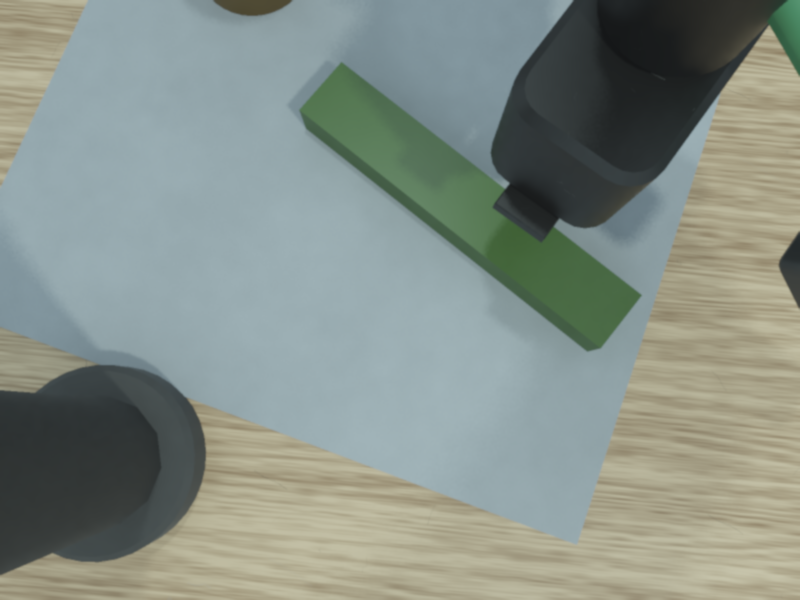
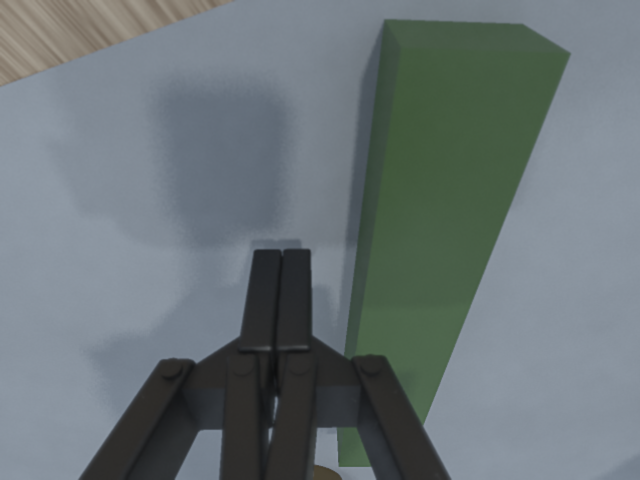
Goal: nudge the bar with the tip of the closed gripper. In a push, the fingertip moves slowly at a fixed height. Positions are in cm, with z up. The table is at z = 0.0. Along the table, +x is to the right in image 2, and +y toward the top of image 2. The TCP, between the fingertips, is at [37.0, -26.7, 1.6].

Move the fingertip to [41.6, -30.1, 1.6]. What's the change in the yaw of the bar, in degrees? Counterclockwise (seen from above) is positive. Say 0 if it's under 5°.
0

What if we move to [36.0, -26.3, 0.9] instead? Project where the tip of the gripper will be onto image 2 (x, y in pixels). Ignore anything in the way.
[252, 250]
